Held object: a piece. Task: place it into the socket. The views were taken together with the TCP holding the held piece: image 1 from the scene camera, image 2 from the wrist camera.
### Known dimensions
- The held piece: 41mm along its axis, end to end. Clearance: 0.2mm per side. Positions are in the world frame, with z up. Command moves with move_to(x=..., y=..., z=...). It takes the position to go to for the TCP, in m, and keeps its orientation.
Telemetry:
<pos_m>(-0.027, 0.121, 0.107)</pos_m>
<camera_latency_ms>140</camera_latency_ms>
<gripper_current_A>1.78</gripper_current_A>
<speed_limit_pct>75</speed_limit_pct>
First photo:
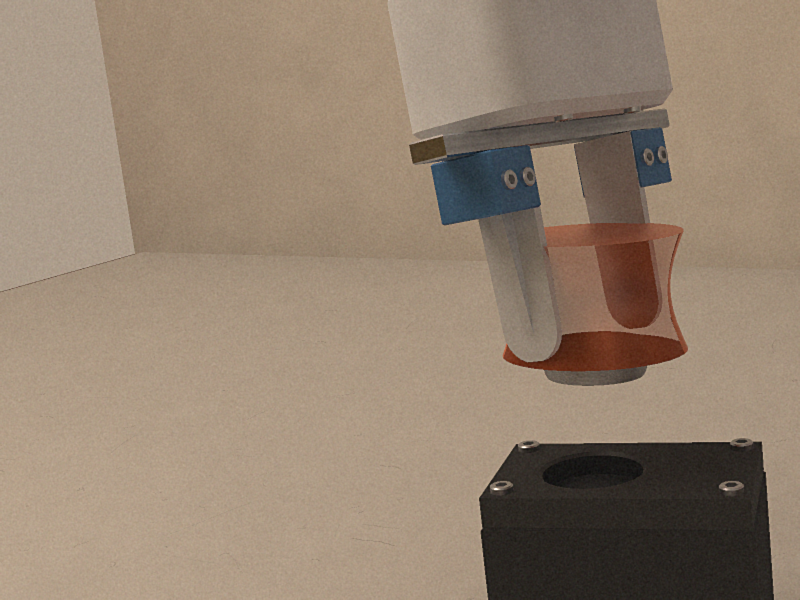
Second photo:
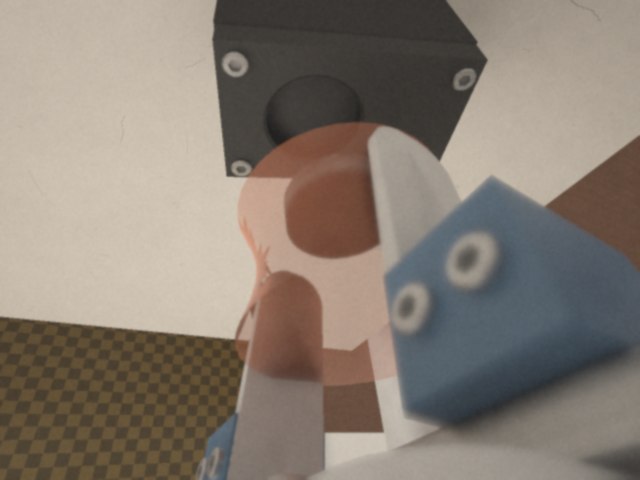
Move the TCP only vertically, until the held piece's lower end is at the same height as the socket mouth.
move_to(x=-0.027, y=0.121, z=0.077)
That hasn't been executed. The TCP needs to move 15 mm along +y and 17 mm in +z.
move_to(x=-0.027, y=0.136, z=0.124)
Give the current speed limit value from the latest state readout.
75%
